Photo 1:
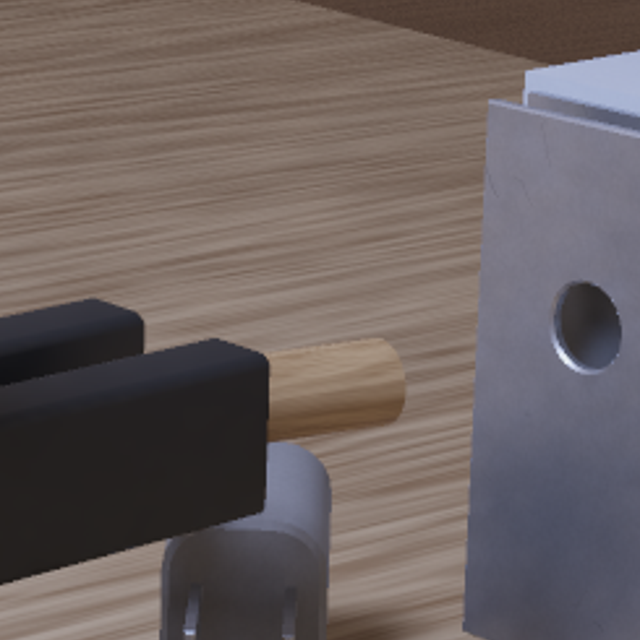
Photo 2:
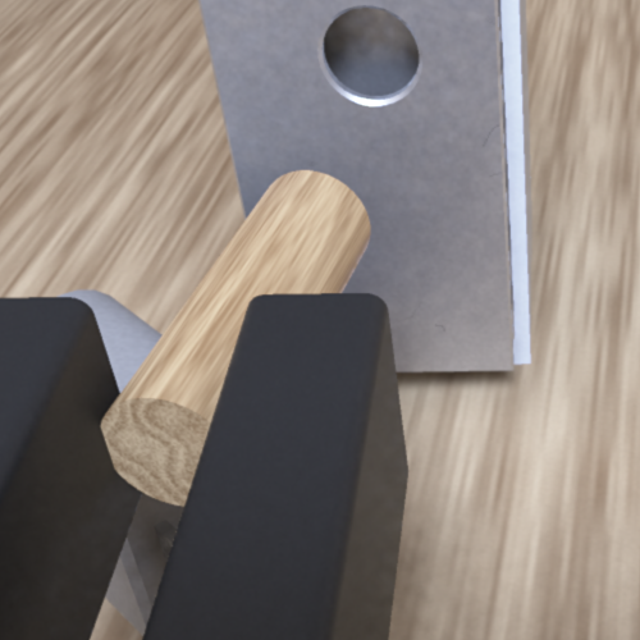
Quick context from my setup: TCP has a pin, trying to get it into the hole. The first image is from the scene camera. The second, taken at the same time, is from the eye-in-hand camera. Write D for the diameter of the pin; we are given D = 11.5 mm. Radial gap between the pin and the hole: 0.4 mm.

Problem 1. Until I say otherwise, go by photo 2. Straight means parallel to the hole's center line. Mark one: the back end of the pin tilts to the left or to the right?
left
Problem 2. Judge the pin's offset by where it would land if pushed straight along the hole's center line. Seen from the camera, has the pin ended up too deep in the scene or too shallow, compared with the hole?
Too deep
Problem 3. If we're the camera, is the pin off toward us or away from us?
away from us
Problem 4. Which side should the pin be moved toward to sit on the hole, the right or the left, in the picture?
right
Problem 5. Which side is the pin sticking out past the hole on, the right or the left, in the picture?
left
